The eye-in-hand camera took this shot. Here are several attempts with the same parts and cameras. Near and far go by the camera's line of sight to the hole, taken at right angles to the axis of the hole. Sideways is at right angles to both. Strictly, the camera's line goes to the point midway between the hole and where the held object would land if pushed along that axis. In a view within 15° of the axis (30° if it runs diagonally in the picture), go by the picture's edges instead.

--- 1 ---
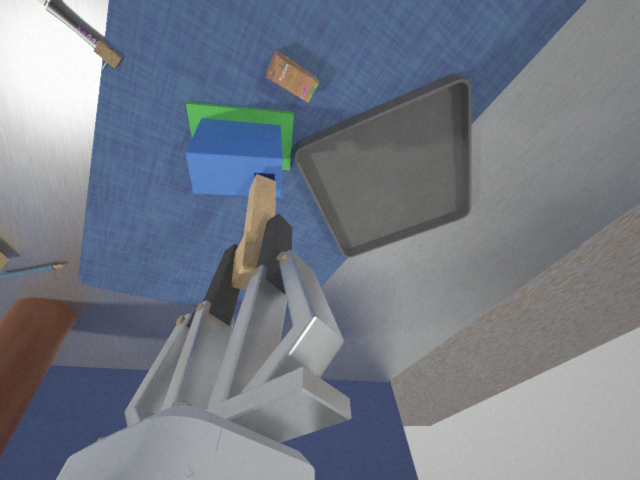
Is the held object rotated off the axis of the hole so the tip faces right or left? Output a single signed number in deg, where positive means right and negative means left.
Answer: 1
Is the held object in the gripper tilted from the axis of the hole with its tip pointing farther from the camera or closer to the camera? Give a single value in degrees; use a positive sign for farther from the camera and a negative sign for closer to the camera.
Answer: -5
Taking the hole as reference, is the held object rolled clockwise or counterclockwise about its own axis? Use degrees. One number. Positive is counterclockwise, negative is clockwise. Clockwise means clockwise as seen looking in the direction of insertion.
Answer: -21
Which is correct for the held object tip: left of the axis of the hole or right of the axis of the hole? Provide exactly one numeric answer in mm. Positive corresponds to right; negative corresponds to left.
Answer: -1
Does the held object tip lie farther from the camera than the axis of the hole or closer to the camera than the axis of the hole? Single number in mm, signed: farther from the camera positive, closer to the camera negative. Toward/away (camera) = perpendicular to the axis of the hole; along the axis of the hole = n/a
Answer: -1
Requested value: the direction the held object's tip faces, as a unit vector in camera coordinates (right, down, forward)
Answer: [-0.08, -0.75, 0.66]
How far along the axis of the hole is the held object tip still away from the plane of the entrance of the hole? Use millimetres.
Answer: 6 mm

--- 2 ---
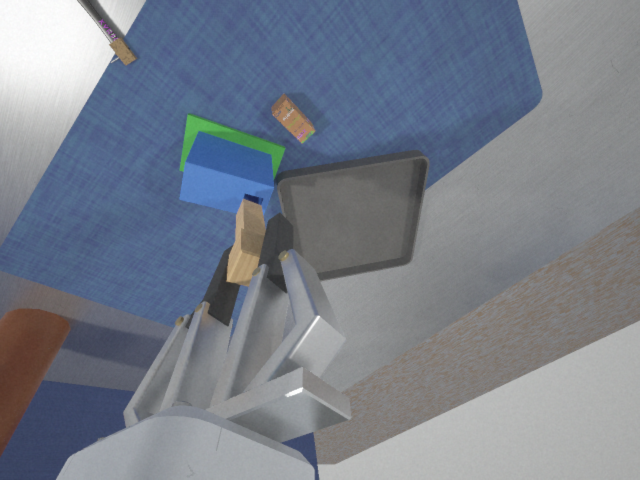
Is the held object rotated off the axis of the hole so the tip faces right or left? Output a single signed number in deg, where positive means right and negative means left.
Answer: -2
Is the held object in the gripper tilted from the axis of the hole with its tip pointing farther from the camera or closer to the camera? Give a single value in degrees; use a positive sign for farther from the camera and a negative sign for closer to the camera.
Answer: 12
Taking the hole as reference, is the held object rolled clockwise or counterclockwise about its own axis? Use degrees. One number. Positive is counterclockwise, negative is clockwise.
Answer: -7
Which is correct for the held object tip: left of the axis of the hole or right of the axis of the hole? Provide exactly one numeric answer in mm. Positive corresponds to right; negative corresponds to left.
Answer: -2
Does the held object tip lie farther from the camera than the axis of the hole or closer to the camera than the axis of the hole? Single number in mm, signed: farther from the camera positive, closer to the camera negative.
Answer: -2
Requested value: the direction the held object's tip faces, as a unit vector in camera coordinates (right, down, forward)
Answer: [-0.24, -0.47, 0.85]
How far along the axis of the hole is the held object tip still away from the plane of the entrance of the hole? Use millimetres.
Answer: 12 mm

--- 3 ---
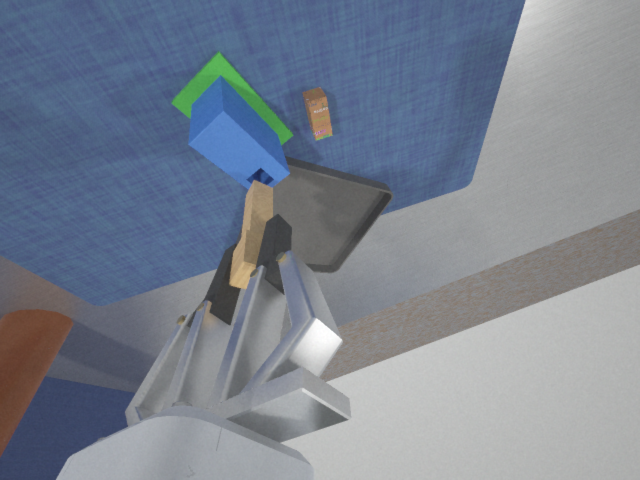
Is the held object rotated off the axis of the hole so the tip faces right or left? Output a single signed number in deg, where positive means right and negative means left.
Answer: 8
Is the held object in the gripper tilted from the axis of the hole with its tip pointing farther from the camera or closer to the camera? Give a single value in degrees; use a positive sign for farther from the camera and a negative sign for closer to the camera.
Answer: 5
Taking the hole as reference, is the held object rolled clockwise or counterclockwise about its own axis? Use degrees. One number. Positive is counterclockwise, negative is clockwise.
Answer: 22
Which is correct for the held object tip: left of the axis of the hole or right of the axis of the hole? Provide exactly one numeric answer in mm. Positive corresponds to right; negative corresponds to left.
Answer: -2
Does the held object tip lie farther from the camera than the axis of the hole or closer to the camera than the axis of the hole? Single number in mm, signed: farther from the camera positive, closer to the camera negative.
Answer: 1
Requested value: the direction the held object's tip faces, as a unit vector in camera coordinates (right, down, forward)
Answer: [-0.12, -0.69, 0.72]
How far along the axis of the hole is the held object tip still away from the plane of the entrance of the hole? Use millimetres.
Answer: 11 mm

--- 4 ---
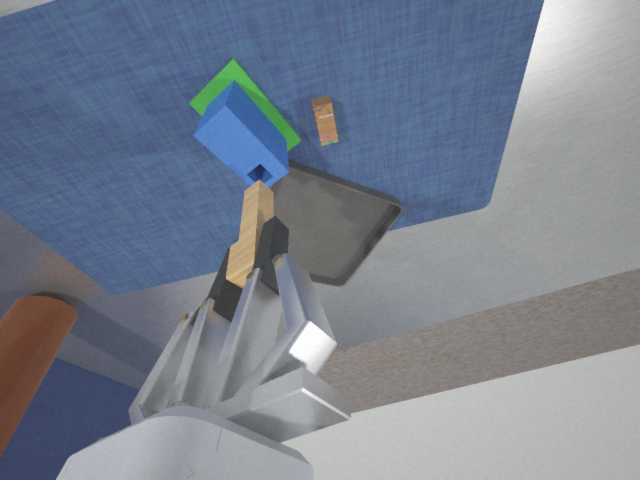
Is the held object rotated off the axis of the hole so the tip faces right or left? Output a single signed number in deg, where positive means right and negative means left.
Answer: 0
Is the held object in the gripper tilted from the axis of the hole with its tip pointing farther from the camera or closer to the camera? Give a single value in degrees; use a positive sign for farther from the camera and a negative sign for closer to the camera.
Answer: 0
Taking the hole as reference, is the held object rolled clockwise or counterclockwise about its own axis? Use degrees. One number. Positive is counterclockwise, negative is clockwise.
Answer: 0
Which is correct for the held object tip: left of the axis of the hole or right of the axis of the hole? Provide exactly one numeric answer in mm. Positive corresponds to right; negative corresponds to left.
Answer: 0
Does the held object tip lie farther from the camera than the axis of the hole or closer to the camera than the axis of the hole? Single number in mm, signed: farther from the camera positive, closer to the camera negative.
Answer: 0
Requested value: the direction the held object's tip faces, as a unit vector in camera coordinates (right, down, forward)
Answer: [-0.12, -0.69, 0.72]
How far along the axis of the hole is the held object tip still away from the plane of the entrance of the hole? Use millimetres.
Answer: 22 mm

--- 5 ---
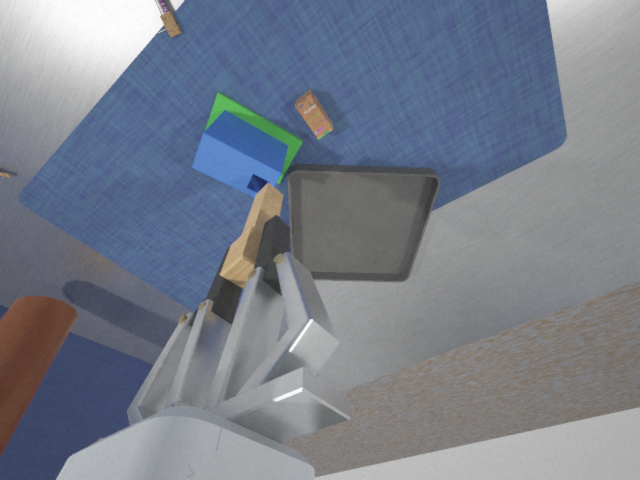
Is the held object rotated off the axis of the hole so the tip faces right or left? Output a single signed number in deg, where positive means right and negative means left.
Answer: 0
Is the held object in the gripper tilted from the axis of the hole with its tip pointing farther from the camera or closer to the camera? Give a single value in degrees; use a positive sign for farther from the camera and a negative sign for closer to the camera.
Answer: 0
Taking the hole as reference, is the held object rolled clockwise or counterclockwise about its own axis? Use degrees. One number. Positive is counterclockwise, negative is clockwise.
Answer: -14
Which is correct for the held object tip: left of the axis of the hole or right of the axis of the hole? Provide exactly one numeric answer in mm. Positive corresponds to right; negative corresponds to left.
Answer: 11
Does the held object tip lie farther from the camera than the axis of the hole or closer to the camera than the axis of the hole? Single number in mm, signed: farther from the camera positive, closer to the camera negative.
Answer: -12
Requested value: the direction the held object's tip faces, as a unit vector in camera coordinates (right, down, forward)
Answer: [0.01, -0.63, 0.77]
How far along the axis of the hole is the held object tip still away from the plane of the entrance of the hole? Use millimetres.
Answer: 27 mm
